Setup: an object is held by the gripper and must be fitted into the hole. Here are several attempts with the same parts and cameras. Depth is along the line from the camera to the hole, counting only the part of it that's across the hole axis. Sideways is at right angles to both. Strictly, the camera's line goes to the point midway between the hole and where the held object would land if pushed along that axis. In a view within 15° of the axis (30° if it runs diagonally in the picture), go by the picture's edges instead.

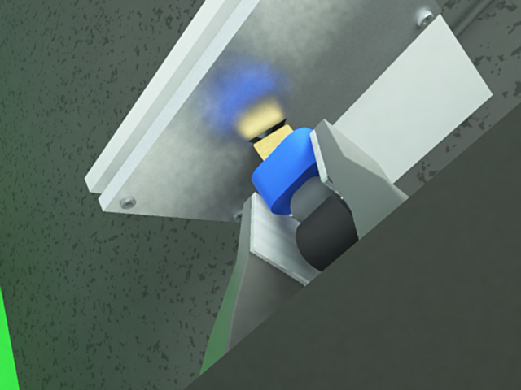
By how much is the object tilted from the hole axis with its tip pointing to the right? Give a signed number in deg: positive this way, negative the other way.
0.0

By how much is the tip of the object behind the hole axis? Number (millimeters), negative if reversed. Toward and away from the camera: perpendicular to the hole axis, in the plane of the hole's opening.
0.0

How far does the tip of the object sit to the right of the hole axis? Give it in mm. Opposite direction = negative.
0.0

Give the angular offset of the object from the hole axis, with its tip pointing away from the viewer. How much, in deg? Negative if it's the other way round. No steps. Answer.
0.0

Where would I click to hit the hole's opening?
(269, 136)

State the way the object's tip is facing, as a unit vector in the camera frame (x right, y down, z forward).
[-0.47, -0.74, 0.47]

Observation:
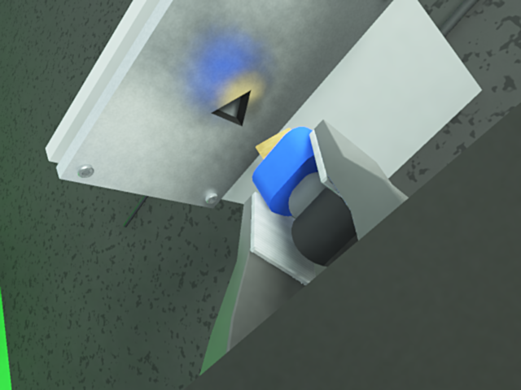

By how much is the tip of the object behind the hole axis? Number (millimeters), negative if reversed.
13.0

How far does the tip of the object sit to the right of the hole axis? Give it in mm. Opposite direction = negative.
4.5

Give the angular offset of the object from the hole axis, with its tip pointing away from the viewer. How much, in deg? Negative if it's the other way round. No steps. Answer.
4.5

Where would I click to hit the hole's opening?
(234, 110)

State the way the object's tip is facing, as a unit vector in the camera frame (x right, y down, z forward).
[-0.42, -0.68, 0.60]

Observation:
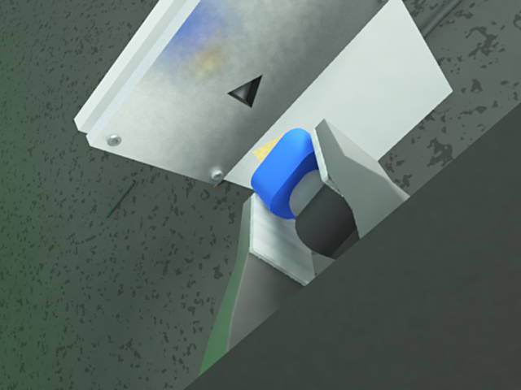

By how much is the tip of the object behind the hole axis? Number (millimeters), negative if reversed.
1.6

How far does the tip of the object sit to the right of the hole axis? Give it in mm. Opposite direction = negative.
-5.6

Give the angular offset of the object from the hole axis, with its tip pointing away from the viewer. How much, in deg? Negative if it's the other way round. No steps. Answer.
10.1

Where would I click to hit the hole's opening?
(247, 92)

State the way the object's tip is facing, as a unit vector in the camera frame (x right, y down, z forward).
[-0.47, -0.58, 0.66]

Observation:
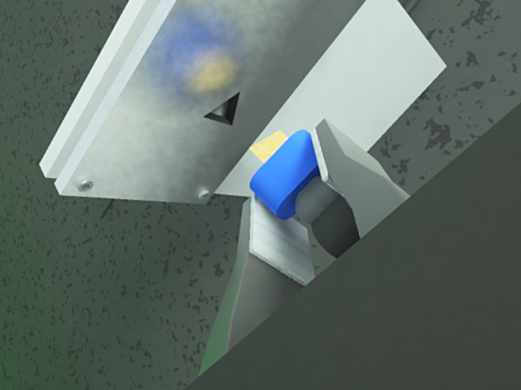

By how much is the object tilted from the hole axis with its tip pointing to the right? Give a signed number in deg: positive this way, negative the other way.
-5.9

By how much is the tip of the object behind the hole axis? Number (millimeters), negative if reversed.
5.4

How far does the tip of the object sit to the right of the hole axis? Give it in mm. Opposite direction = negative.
2.4

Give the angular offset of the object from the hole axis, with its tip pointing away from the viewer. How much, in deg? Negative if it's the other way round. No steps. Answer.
-2.8

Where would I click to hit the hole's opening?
(225, 111)

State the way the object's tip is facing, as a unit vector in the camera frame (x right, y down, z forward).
[-0.64, -0.65, 0.41]

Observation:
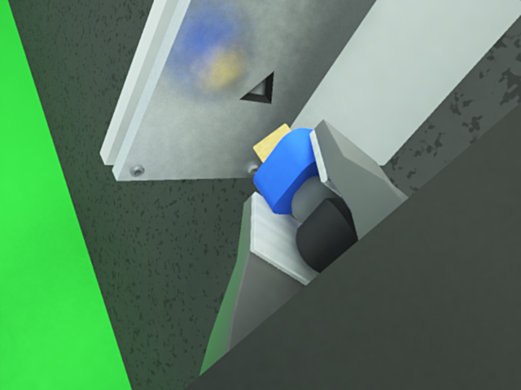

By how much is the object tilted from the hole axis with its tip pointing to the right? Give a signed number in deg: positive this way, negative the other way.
0.0

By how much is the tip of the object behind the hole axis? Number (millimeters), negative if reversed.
3.1

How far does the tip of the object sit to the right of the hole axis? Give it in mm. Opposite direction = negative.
-6.8

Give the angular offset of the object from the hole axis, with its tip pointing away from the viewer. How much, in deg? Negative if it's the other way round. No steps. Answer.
0.0

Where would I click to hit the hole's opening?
(261, 91)

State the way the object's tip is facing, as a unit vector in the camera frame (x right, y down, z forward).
[-0.47, -0.74, 0.47]

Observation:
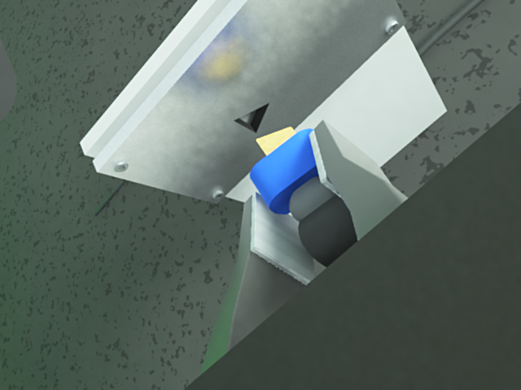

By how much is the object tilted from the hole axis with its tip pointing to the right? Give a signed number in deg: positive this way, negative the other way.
0.0

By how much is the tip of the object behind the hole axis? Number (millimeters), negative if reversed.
-9.1

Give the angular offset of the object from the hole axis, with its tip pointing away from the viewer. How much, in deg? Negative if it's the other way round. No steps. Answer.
0.0

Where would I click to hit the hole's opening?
(253, 119)

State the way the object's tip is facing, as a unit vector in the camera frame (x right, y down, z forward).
[-0.47, -0.74, 0.47]

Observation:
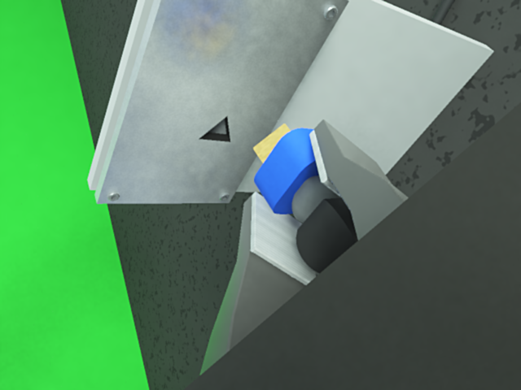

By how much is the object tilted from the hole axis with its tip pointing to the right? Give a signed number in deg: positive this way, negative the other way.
-4.0

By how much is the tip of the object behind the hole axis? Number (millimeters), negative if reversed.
-15.9

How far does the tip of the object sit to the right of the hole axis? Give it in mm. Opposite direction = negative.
16.1

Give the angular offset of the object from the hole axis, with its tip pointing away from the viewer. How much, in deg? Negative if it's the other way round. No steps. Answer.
-5.0

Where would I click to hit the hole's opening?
(218, 132)

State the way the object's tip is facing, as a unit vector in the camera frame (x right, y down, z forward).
[-0.47, -0.74, 0.47]

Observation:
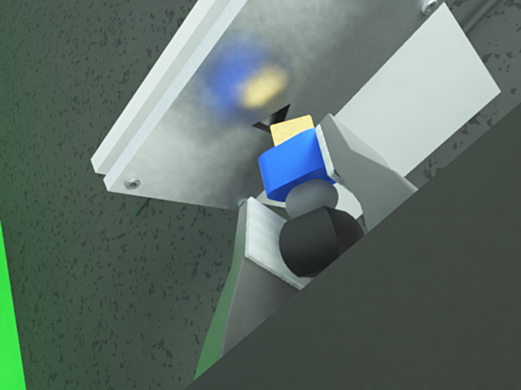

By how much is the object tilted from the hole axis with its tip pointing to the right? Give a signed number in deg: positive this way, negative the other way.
18.5

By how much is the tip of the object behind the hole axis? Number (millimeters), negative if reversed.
-1.6

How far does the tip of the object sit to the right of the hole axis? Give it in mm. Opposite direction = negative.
4.0

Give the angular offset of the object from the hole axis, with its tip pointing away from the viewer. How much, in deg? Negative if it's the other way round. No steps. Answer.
-5.8

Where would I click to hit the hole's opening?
(273, 122)

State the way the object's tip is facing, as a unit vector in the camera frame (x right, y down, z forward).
[-0.21, -0.92, 0.35]
